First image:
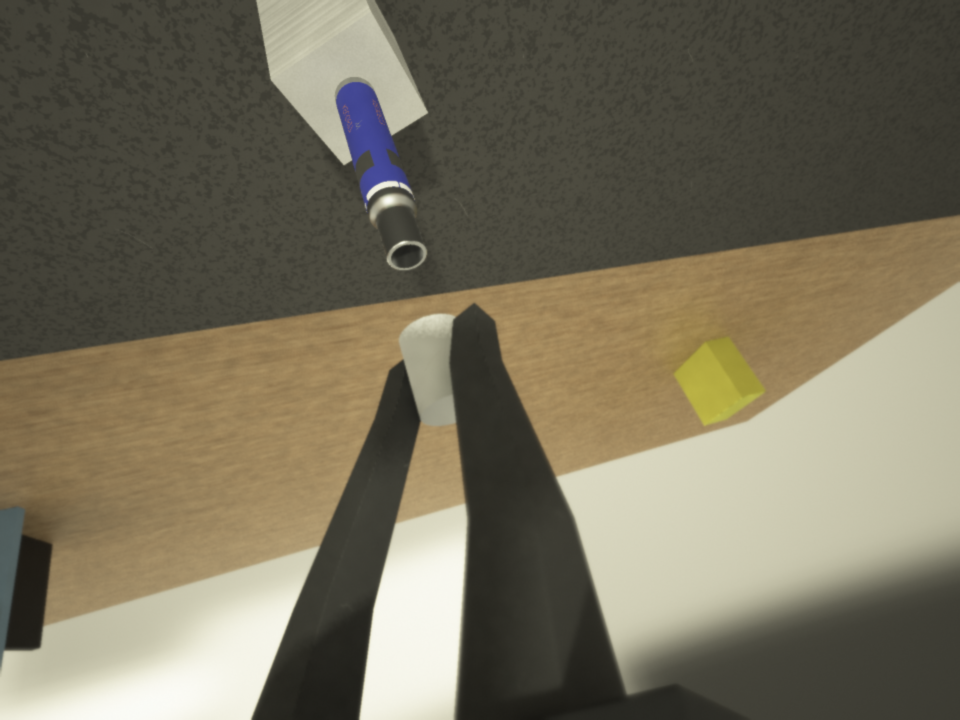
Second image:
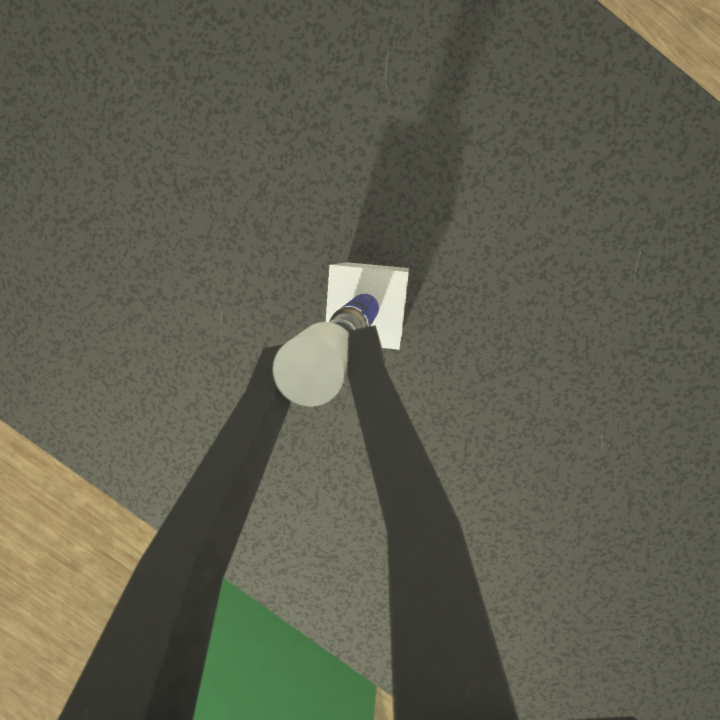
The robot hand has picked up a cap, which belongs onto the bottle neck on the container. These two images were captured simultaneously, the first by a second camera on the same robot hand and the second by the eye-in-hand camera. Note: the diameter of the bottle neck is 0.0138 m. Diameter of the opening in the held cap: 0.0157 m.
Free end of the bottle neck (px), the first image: (407, 256)
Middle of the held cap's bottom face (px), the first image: (431, 333)
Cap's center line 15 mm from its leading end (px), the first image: (444, 374)
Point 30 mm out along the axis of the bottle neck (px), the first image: (430, 326)
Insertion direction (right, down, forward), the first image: [-0.31, -0.83, 0.47]
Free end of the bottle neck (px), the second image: (339, 335)
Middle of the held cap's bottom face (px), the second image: (326, 351)
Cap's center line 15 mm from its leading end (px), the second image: (316, 362)
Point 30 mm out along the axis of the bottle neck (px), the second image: (325, 351)
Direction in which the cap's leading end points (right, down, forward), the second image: [0.12, -0.24, 0.96]
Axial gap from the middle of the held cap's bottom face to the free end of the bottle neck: 32 mm
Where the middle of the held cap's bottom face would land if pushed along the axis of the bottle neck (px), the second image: (341, 334)
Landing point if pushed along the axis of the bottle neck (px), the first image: (406, 258)
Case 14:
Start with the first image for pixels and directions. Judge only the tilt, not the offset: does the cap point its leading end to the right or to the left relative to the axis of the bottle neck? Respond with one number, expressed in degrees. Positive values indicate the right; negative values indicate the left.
0
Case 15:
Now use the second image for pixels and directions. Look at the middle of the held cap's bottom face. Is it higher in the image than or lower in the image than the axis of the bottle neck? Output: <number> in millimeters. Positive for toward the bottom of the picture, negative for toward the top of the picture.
-1
